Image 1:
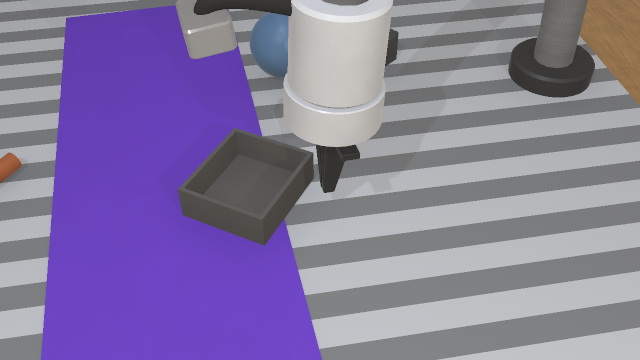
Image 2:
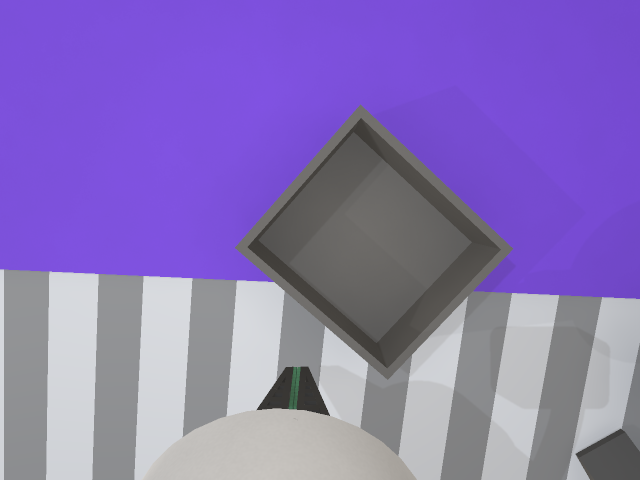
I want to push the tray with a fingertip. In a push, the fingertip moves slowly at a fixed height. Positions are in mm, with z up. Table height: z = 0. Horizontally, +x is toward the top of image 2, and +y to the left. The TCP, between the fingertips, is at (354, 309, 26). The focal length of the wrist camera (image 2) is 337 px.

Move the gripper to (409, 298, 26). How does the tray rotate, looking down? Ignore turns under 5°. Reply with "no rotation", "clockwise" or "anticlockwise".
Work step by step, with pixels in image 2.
The push goes from (297, 375) to (320, 262).
In image 2, it goes mostly up.
The center of mass is at (367, 243). Projected to the push's height, it's at (372, 246).
The push's line passes left of the center of mass.
Pushing up, left of the center of mass, turns it clockwise.
Answer: clockwise

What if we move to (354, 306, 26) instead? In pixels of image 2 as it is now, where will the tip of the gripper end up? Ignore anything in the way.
(302, 375)
